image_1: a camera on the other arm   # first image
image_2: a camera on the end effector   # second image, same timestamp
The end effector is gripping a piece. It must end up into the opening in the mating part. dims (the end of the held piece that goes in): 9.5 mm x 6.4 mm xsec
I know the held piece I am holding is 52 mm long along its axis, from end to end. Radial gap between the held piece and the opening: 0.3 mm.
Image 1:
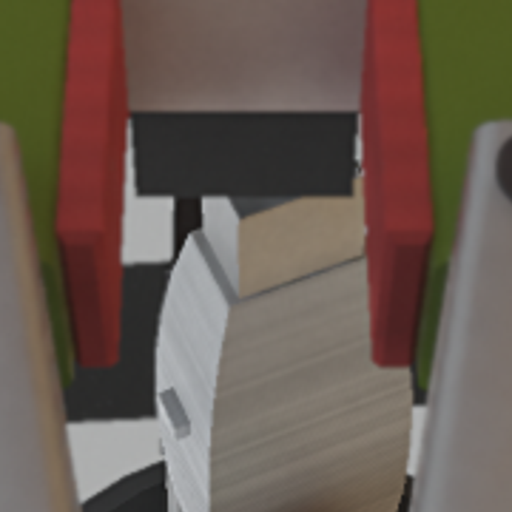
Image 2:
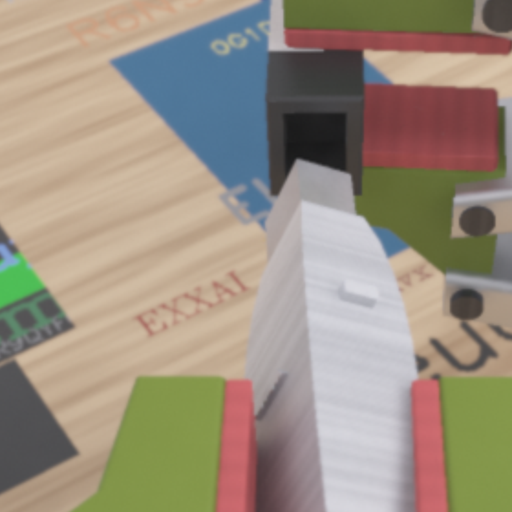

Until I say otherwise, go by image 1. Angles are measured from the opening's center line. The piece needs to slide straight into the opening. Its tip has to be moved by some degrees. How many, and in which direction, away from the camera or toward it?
4 degrees, toward the camera.

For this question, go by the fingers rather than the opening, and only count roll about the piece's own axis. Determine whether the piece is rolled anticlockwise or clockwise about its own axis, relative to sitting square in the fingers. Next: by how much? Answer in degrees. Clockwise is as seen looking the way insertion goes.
clockwise, 24 degrees

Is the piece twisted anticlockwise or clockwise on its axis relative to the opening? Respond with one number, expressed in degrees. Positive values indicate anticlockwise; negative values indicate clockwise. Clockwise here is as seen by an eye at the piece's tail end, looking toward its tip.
-23

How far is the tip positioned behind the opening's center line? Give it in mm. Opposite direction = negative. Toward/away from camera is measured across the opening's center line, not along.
+1.0

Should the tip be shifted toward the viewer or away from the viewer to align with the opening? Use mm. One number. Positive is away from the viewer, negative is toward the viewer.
-1.0
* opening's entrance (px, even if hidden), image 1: (243, 133)
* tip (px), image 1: (282, 166)
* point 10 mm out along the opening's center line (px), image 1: (244, 222)
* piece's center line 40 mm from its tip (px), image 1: (283, 490)
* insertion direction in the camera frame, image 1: [-0.02, -0.71, -0.70]
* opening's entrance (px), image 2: (315, 150)
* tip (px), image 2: (306, 196)
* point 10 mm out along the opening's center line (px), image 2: (314, 208)
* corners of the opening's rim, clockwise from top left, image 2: (282, 113), (347, 112), (346, 185), (285, 186)
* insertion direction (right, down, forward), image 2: [0.03, -0.77, 0.64]
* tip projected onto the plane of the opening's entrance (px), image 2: (307, 168)
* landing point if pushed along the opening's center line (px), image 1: (283, 122)
